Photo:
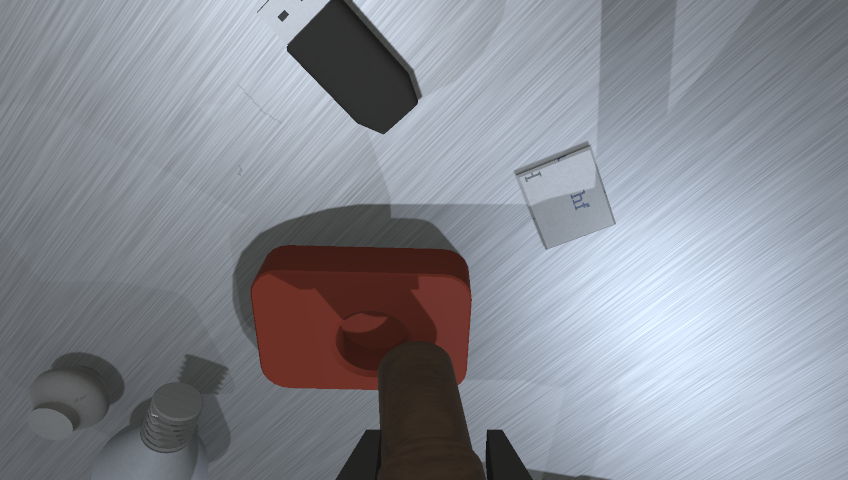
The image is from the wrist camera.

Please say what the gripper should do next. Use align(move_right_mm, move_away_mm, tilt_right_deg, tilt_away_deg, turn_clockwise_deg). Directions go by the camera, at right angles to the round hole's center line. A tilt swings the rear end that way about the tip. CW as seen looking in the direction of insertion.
align(-11.9, -0.5, -6, 3, 0)

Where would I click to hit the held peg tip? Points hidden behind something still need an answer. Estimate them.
(414, 367)

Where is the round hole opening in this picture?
(371, 345)

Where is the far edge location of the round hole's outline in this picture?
(369, 373)

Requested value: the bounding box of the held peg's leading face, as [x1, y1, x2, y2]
[385, 342, 444, 390]

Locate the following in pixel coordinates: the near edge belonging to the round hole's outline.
(373, 315)

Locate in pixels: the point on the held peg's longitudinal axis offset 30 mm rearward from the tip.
(427, 456)

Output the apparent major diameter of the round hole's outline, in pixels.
74 px

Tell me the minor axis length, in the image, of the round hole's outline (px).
58 px

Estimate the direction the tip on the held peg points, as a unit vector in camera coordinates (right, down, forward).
[-0.12, -0.43, 0.89]

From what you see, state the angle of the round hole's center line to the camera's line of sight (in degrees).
39°

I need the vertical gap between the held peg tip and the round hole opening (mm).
6.8 mm

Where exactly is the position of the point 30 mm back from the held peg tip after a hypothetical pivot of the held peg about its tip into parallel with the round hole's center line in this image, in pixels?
(410, 461)

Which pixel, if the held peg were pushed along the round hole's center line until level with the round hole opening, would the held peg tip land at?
(415, 350)
